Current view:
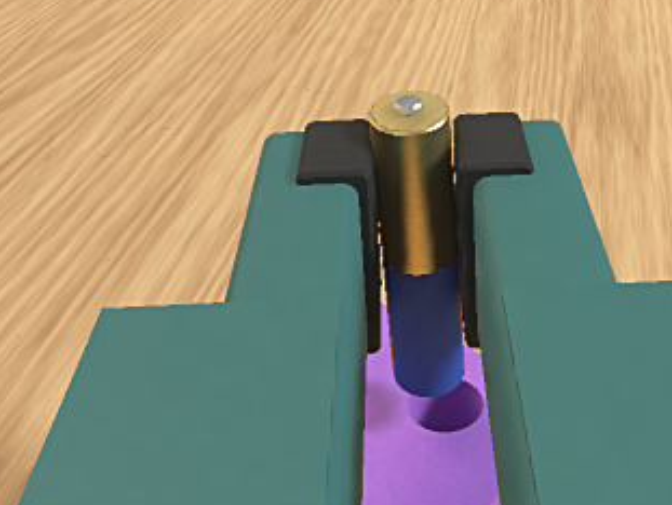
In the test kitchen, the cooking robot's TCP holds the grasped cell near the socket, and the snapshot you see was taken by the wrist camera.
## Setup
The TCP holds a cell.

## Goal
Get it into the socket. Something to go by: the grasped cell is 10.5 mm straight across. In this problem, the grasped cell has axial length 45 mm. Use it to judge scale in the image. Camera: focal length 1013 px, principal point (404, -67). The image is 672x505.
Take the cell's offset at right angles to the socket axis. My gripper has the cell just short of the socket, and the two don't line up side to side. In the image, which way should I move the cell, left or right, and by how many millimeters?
Right, 2.1 mm
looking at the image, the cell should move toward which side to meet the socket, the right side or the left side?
the right side
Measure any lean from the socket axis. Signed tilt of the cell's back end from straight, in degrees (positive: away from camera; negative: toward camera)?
-6°
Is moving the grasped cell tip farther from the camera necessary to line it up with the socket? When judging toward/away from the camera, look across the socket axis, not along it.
yes
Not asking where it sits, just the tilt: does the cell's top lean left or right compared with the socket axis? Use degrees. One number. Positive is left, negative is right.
1
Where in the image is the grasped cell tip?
(429, 370)
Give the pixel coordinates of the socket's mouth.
(445, 403)
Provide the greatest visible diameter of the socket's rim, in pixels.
76
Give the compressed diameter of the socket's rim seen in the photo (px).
55
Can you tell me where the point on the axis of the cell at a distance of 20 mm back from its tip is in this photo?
(420, 259)
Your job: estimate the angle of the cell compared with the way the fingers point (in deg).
84
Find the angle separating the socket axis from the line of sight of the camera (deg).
49
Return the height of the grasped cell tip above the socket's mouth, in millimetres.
6.6
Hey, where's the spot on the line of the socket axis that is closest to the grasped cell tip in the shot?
(443, 366)
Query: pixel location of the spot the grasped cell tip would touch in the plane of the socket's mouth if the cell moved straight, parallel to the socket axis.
(430, 408)
